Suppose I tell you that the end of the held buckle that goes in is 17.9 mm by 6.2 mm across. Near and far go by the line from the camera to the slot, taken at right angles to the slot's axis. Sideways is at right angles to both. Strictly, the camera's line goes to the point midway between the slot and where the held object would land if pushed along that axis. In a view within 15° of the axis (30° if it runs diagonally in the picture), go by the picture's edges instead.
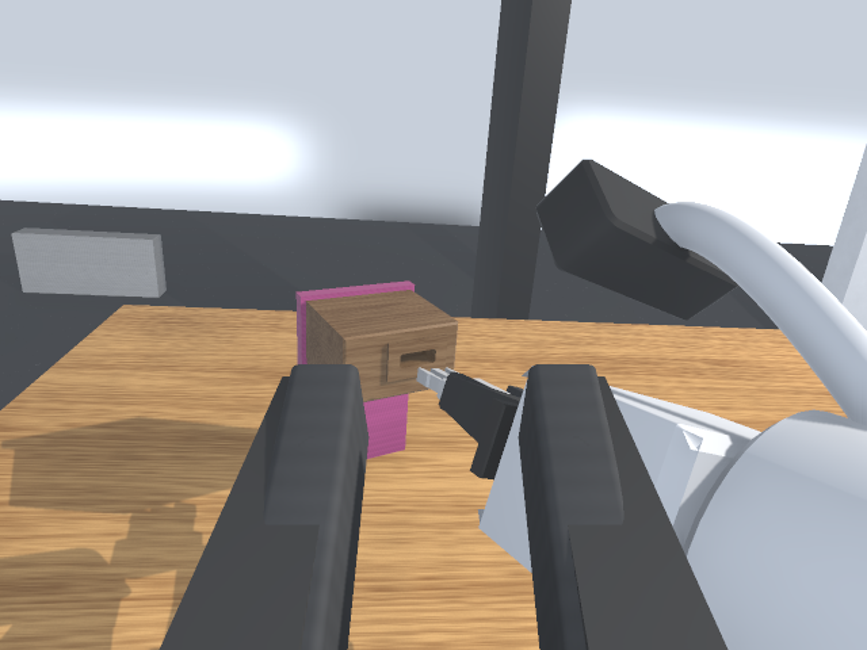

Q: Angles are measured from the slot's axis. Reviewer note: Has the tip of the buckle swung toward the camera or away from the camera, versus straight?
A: The tip has swung 6° away from the camera.

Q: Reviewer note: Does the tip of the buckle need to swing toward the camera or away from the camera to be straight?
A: The tip needs to swing 6° toward the camera.

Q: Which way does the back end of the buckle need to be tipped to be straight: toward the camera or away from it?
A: The back end needs to be tipped away from the camera.

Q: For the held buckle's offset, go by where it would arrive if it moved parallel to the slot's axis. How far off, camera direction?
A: 2.8 mm too far from the camera.

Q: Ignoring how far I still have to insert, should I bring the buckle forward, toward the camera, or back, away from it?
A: I should bring it forward.

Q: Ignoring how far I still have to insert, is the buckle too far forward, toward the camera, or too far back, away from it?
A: It's too far back.

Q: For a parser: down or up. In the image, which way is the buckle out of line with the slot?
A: down

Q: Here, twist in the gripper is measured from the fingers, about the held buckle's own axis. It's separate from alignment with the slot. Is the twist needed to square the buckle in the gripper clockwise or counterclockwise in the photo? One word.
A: clockwise

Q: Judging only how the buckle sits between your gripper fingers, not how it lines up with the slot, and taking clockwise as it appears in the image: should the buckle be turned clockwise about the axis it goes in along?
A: Yes

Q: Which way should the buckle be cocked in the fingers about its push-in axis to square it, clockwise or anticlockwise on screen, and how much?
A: clockwise, 11°

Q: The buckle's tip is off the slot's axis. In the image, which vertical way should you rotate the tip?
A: Up

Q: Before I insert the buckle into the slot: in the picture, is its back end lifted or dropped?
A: Lifted

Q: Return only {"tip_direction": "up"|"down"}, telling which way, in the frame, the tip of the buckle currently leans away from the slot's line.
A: {"tip_direction": "down"}

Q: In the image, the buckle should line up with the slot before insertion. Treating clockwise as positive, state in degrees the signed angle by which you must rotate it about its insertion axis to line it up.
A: -10°

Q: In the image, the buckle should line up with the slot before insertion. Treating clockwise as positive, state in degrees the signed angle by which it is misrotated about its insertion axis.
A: +10°
